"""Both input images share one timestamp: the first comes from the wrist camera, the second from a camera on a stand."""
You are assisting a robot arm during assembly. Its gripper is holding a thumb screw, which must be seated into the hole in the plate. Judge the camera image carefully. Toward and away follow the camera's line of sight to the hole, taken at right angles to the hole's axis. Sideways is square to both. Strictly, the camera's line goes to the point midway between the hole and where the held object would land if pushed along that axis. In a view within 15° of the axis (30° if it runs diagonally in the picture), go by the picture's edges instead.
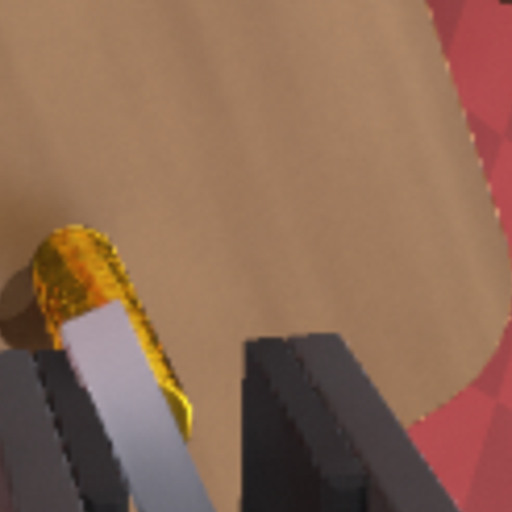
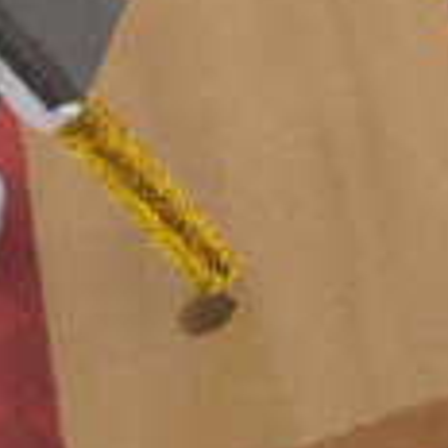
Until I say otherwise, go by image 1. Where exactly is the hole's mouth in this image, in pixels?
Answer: (40, 308)
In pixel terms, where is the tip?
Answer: (74, 267)
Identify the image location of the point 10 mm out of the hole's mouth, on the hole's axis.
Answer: (103, 358)
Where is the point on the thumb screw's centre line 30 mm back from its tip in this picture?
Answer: (148, 443)
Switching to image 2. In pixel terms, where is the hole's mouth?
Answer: (205, 313)
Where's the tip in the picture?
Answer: (219, 275)
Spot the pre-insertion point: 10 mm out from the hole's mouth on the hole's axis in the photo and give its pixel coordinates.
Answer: (173, 246)
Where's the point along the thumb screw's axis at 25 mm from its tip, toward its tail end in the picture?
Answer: (78, 116)
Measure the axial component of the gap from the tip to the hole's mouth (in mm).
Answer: 2.2 mm
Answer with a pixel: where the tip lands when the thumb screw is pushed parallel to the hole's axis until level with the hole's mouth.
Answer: (226, 289)
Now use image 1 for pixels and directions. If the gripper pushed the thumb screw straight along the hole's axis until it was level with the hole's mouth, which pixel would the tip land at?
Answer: (60, 257)
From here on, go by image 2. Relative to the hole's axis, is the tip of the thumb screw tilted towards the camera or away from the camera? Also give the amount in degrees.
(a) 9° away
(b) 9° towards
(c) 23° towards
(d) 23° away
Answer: b
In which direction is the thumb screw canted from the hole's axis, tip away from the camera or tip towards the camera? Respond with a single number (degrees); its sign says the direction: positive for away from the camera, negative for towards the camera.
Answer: -9
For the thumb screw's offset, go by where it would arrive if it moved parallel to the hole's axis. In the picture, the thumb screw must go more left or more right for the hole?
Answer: More left
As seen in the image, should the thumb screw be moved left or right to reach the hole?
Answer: Left
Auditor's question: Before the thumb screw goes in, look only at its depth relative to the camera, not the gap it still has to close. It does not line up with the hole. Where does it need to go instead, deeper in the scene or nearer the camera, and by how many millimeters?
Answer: Nearer the camera, 2.1 mm
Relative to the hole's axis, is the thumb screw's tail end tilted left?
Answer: yes
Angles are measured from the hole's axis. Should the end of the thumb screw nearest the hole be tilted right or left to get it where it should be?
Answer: left
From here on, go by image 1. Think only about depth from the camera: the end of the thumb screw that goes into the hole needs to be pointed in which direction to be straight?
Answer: Toward the camera
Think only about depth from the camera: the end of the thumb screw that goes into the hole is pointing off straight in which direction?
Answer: Away from the camera
